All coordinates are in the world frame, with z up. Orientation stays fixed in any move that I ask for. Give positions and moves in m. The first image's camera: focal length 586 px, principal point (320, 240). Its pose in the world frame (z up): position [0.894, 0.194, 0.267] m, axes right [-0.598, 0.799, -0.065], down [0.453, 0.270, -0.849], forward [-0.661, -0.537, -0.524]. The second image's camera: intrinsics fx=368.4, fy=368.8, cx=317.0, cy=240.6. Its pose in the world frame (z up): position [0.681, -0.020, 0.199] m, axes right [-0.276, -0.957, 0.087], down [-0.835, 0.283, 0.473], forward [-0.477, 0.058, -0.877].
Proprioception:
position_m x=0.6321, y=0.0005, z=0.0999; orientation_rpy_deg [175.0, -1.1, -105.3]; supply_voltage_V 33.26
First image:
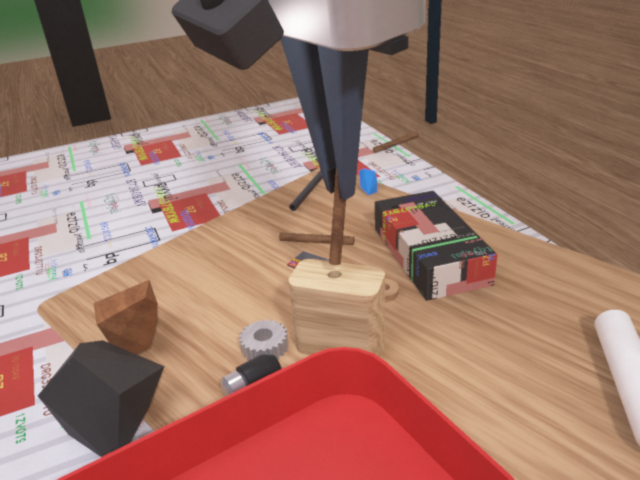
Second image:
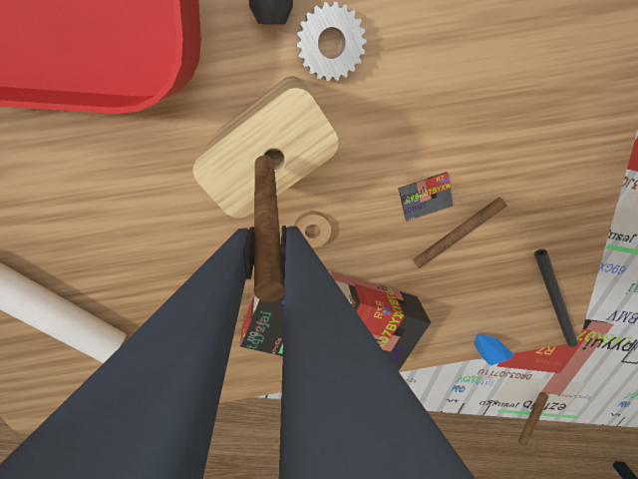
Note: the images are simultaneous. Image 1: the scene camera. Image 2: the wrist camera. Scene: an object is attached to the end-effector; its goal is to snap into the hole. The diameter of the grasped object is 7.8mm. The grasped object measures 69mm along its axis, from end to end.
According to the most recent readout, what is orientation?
[175.0, -1.1, -105.3]

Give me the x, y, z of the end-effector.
x=0.6321, y=0.0005, z=0.0999
